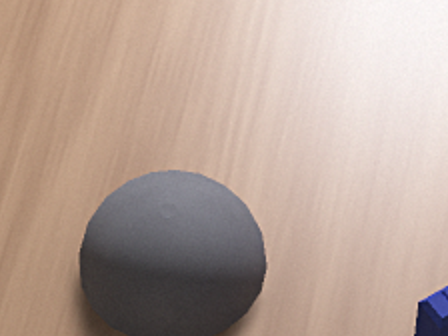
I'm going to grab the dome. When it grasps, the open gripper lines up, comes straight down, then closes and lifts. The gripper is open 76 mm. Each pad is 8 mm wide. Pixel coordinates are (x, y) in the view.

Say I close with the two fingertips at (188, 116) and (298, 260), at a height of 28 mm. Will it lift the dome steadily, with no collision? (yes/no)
no
